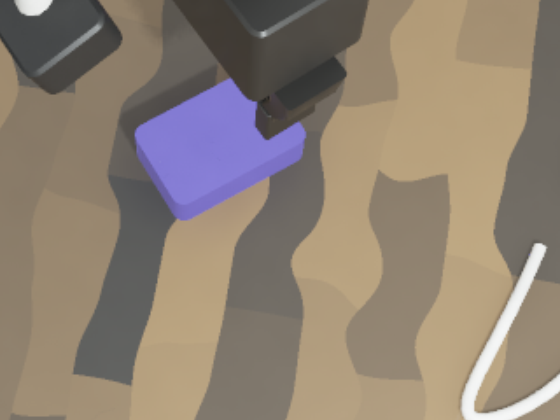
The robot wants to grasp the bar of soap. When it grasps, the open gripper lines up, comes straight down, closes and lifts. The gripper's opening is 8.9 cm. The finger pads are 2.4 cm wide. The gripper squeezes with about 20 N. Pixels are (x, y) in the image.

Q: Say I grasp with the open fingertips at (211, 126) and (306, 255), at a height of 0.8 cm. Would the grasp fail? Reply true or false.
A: true
